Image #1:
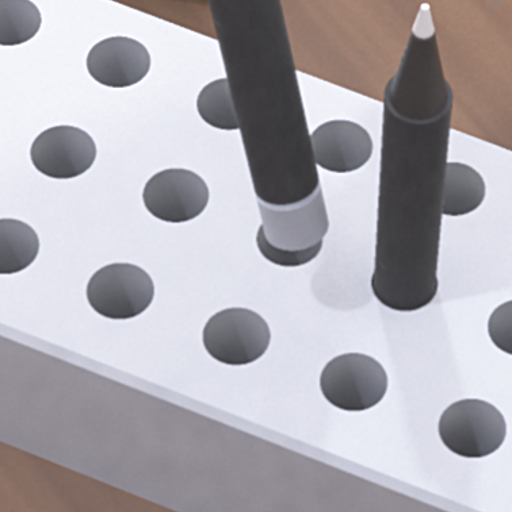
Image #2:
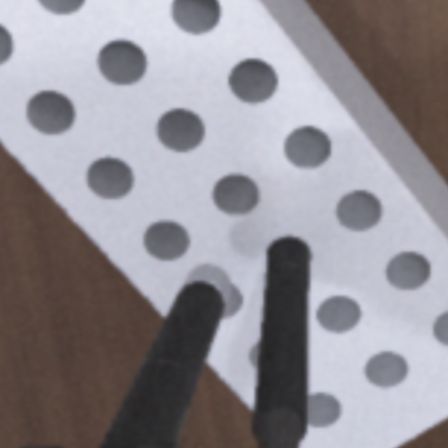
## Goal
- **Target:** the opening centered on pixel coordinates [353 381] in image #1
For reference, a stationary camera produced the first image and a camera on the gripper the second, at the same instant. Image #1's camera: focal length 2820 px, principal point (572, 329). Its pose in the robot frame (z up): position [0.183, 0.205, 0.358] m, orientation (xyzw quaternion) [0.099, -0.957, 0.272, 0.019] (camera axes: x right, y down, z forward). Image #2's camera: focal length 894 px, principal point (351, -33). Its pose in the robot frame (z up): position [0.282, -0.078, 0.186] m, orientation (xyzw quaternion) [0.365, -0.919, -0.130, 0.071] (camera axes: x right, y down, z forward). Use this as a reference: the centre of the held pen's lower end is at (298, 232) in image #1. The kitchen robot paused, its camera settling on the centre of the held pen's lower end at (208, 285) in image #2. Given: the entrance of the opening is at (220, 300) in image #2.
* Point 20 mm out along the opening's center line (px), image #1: (357, 303)
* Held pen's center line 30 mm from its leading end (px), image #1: (258, 59)
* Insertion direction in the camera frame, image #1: [-0.09, 0.52, 0.85]
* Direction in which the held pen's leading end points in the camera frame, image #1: [0.09, 0.68, 0.73]
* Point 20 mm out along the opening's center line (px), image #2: (208, 372)
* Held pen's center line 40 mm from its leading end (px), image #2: (160, 397)
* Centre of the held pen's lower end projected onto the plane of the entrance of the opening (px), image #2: (218, 234)
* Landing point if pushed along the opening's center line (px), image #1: (297, 296)

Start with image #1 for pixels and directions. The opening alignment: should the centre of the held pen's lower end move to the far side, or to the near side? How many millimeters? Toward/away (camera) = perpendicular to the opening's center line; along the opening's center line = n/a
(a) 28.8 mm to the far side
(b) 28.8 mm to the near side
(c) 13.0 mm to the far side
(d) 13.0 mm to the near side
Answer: d

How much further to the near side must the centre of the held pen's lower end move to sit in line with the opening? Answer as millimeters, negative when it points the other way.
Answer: 13.0

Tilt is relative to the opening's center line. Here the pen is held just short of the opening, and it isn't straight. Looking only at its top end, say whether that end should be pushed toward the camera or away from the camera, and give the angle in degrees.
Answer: Toward the camera, 12°

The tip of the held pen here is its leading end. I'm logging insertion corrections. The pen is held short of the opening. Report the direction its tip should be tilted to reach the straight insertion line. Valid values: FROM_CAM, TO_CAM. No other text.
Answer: FROM_CAM

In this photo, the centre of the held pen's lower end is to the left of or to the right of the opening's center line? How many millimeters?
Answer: Left, 7.9 mm

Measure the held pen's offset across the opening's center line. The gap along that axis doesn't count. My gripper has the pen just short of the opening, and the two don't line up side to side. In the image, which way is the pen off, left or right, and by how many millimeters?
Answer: Left, 7.9 mm

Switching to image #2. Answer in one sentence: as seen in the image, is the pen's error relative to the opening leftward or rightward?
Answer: Its error is leftward.

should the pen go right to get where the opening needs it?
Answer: yes
